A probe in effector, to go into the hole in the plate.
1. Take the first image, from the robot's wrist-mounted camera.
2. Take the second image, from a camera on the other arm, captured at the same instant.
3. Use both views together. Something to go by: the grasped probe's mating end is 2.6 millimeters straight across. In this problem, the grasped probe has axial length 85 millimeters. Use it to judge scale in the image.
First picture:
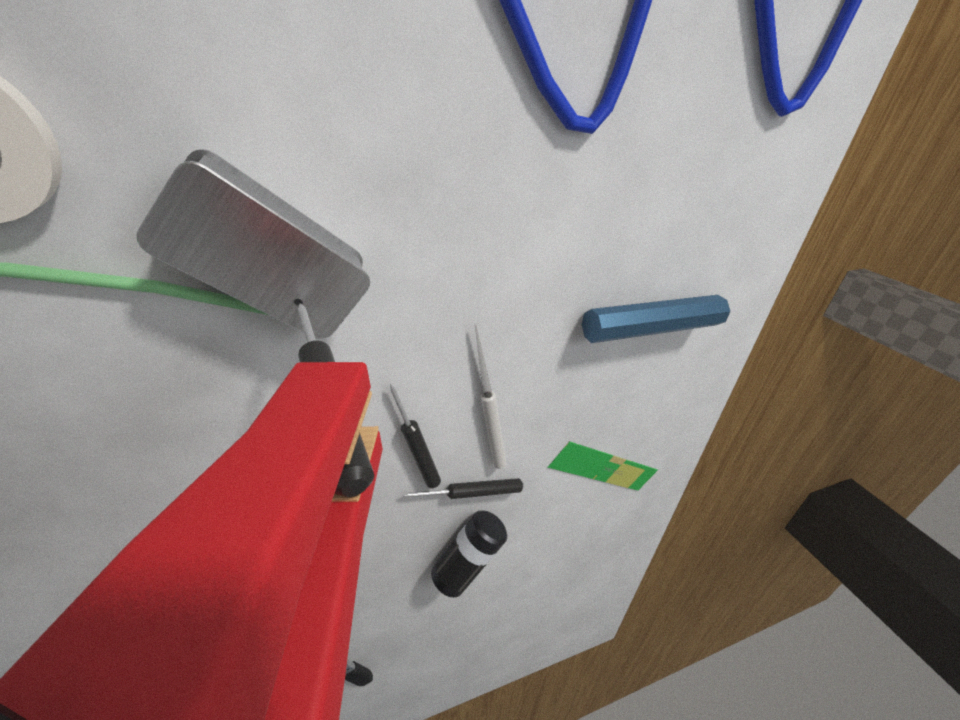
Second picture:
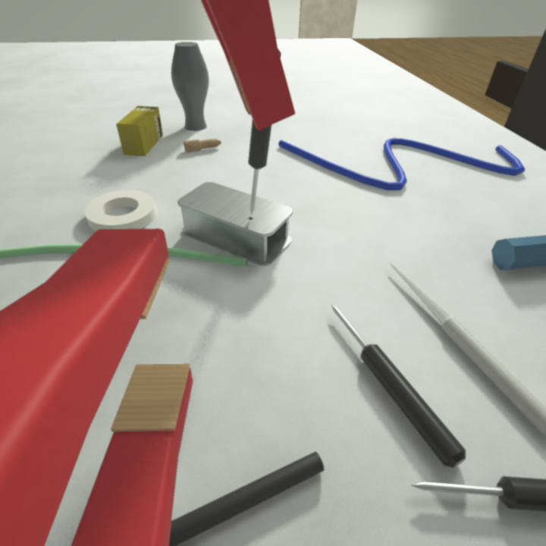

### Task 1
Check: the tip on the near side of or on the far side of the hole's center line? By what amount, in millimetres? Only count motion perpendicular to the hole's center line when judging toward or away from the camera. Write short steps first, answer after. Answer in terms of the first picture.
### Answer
The first picture: tip at (300, 303), hole at (298, 302)
The second picture: tip at (251, 214), hole at (250, 218)
Let g be the gap along the axis, d the offset away from the first picture's camera, and s the offset to the right in the first picture
s ≈ 0.7 mm
In the first picture it looks 0.4 mm out along the axis: 0.44 g + 0.9 d = 0.4
In the second picture it looks 2.0 mm out along the axis: 0.84 g - 0.55 d = 2.0
Solving: g = 2.0 mm, d = -0.5 mm
Answer: Near side, 0.5 mm
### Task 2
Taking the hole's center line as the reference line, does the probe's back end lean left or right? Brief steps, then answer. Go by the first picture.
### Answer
Tip at (300, 303)
50 mm back along its center line: (325, 390)
If it were straight, that would be at (304, 385)
The difference has a component of 21.3 px right
At about 3.91 px/mm, that's 21.3 / 3.91 = 5.4 mm
Its back end leans asin(5.4 / 50) = 6° that way, so its tip points left
Answer: Right
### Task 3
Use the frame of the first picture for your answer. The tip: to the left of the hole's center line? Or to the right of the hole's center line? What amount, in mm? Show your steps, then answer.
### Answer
Tip at (300, 303), hole at (298, 302)
Gap along the axis ≈ 2.1 mm
Pushed straight in, it lands at (300, 301)
Its miss has a component of 2.1 px right
Scale that way ≈ 2.99 px/mm
Offset = 2.1 / 2.99 = 0.7 mm
Answer: Right, 0.7 mm
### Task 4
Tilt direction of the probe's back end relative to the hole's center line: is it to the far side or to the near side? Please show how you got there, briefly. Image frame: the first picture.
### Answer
Tip at (300, 303)
50 mm back along its center line: (325, 390)
If it were straight, that would be at (304, 385)
The difference has a component of 6.1 px to the far side
At about 2.94 px/mm, that's 6.1 / 2.94 = 2.1 mm
Its back end leans asin(2.1 / 50) = 2° that way, so its tip points to the near side
Answer: Far side
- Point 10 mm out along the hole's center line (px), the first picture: (298, 315)
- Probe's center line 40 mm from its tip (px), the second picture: (259, 148)
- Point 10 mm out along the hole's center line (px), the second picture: (249, 203)
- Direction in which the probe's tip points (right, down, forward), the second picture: [-0.13, 0.72, 0.68]
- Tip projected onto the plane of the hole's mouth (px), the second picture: (251, 217)
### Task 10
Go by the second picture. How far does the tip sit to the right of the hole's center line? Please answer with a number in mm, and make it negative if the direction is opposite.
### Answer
0.7
